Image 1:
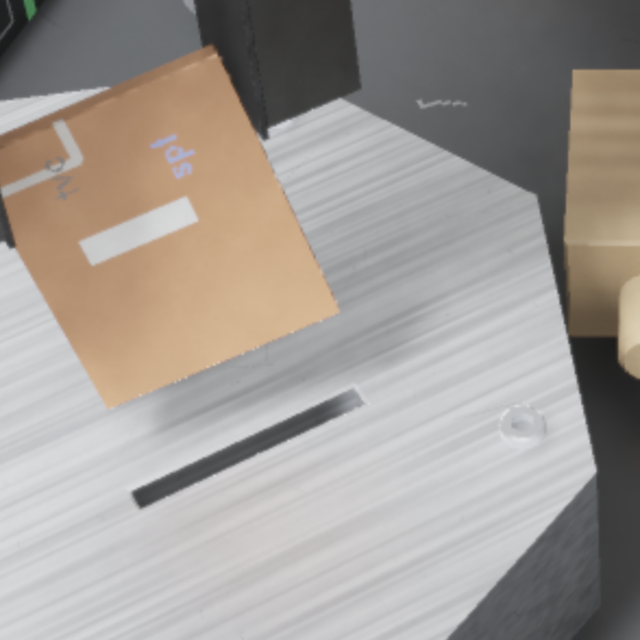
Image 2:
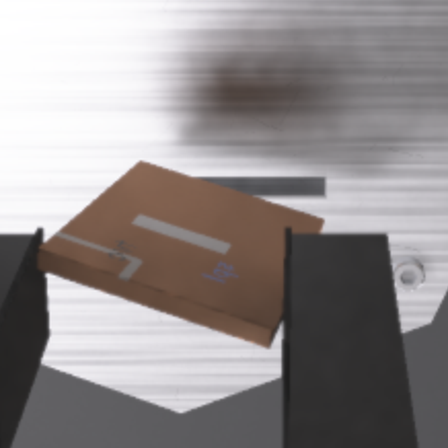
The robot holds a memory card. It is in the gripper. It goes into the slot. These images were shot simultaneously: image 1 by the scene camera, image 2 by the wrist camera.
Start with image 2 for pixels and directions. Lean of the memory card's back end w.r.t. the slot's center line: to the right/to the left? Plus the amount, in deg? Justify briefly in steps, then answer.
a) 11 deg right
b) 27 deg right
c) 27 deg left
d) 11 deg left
Leading end at [229, 196]
30 mm back along its center line: [157, 290]
If it were straight, that would be at [210, 351]
The difference has a component of 60.0 px to the left
At about 10.4 px/mm, that's 60.0 / 10.4 = 5.8 mm
Its back end leans asin(5.8 / 30) = 11° that way, so its leading end points to the right
=> d

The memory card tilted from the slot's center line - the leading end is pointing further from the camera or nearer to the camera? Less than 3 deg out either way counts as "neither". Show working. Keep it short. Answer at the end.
Leading end at [229, 196]
30 mm back along its center line: [157, 290]
If it were straight, that would be at [210, 351]
The difference has a component of 48.2 px nearer to the camera
At about 9.14 px/mm, that's 48.2 / 9.14 = 5.3 mm
Its back end leans asin(5.3 / 30) = 10° that way, so its leading end points further from the camera
=> further

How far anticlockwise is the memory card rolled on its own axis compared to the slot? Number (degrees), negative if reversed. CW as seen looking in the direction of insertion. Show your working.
Across its leading end, its midline runs from [138, 167] to [323, 226]
Matched to the slot, that would run from [135, 190] to [326, 203]
So it's rolled about 14° clockwise
=> -14

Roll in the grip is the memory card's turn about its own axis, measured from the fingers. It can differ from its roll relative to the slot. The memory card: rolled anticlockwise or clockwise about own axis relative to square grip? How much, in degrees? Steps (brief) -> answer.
Across its leading end, its midline runs from [138, 167] to [323, 226]
Square in the fingers, that would run from [135, 191] to [326, 201]
So it's rolled about 15° clockwise
=> clockwise, 15 deg

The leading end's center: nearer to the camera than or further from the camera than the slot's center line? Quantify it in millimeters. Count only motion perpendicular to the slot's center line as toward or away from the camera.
nearer, 3.8 mm

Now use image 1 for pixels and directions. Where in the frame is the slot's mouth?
[248, 445]

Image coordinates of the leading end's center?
[222, 355]

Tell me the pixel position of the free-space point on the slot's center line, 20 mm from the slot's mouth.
[221, 307]

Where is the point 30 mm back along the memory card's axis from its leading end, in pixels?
[98, 119]

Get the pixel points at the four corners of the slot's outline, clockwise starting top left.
[129, 489], [353, 385], [365, 402], [139, 507]

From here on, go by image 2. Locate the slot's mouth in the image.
[232, 187]

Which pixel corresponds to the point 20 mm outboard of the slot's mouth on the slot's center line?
[221, 273]

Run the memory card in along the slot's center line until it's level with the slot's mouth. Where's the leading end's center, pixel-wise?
[234, 161]

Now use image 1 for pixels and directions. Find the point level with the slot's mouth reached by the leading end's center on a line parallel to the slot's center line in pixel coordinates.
[234, 418]
